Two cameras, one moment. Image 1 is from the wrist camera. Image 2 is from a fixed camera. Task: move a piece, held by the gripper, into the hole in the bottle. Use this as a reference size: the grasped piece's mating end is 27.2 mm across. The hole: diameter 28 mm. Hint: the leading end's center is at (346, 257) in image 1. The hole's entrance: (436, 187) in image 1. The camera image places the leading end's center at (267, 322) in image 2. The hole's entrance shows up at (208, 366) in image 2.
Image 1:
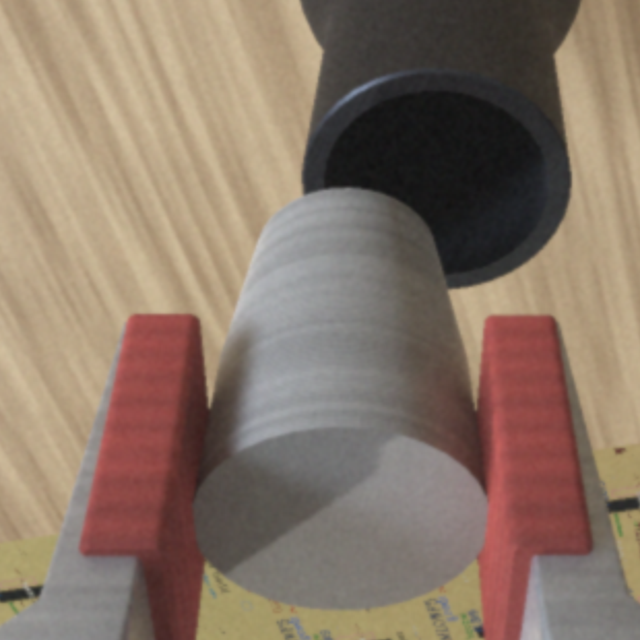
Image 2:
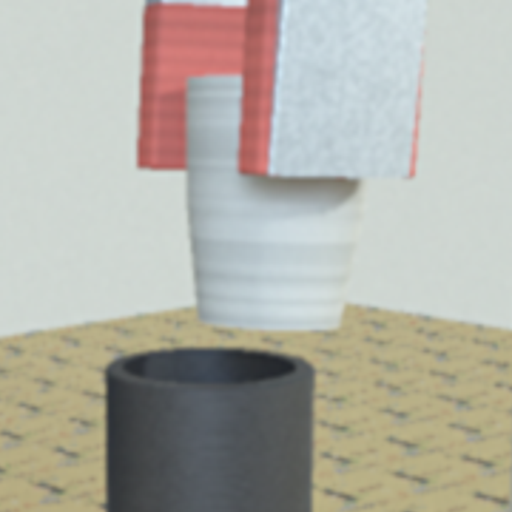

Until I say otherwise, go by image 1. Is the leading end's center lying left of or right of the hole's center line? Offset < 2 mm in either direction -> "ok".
Left
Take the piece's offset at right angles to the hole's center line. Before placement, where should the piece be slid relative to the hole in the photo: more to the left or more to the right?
It should be slid more to the right.
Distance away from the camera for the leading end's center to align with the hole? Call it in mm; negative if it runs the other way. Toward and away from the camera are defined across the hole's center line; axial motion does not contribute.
-5
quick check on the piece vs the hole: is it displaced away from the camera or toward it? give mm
away from the camera, 5 mm
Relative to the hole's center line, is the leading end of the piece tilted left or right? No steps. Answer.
Left
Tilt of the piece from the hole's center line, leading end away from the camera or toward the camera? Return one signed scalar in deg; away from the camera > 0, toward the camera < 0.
-5
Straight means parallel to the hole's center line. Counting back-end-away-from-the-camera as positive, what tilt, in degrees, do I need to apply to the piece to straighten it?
-5 degrees
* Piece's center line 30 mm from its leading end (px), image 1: (342, 460)
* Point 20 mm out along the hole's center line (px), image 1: (434, 291)
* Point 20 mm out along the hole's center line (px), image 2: (209, 243)
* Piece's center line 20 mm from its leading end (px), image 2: (275, 194)
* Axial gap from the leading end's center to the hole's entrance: 8 mm
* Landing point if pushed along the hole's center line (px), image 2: (267, 375)
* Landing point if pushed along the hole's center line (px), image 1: (351, 215)
